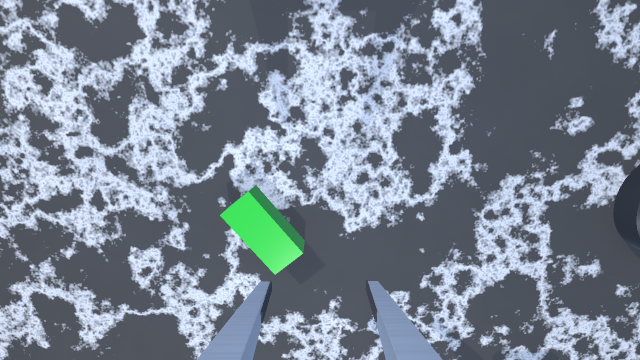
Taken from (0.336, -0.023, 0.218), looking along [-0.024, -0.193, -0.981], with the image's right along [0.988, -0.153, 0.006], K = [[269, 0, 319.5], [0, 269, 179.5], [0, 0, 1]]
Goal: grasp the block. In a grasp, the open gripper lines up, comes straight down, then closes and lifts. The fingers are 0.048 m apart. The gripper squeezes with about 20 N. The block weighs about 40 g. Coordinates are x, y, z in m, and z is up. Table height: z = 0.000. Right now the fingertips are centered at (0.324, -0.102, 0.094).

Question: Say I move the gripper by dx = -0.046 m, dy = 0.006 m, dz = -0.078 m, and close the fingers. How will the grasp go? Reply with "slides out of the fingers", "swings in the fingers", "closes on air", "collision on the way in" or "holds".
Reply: holds

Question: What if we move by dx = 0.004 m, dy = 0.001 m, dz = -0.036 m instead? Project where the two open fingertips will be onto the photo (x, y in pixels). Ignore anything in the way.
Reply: (287, 251) and (362, 250)
